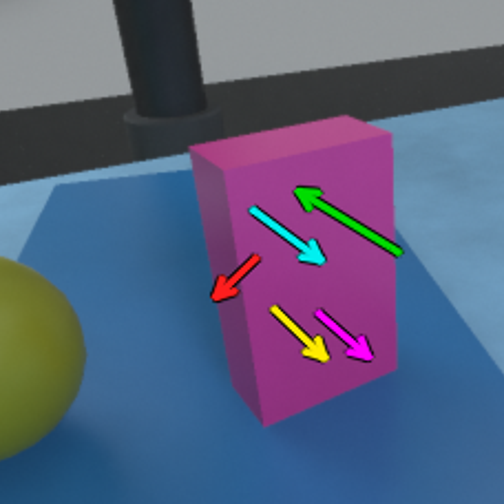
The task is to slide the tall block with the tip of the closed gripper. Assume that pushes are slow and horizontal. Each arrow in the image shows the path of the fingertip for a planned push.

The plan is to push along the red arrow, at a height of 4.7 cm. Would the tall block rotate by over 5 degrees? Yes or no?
Yes
